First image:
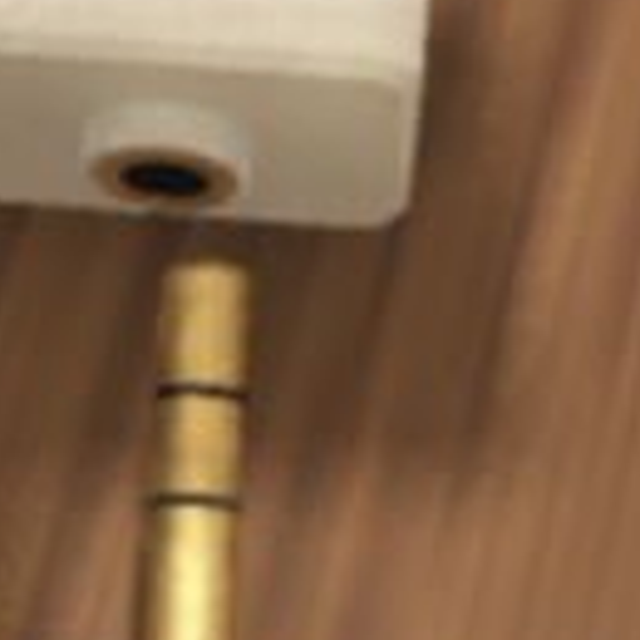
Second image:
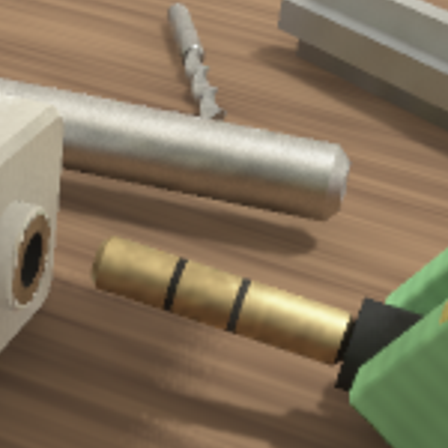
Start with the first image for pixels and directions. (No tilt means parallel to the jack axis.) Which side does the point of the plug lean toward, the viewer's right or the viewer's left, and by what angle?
The viewer's left, 3°
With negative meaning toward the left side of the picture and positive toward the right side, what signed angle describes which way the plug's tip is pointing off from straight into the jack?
-3°
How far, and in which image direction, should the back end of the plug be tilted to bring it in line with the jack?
3° to the left
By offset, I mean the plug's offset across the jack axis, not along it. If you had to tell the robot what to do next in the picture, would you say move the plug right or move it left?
I'd say move it left.
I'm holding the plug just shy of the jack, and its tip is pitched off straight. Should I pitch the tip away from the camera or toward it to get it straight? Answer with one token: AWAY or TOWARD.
AWAY
